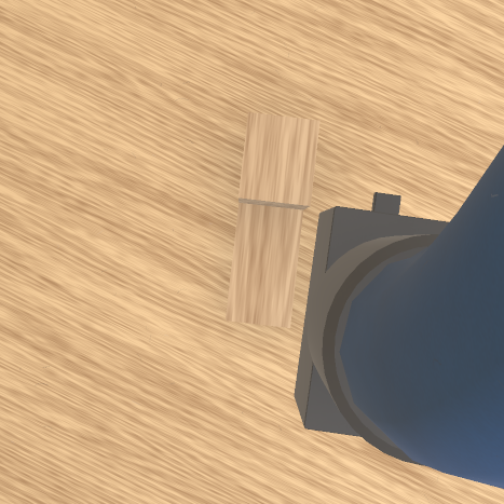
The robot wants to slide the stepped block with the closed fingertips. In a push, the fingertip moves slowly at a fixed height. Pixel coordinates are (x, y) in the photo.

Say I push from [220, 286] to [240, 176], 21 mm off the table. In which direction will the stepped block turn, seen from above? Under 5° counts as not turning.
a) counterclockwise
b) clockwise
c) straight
b
